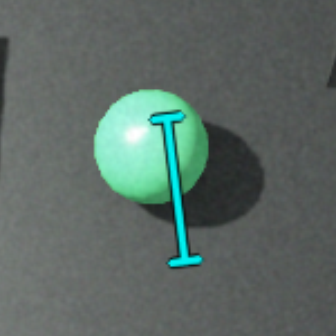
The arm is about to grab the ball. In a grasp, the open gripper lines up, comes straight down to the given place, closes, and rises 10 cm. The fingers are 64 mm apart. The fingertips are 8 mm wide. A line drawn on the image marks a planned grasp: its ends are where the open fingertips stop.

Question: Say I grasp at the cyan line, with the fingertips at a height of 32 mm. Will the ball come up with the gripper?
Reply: No.
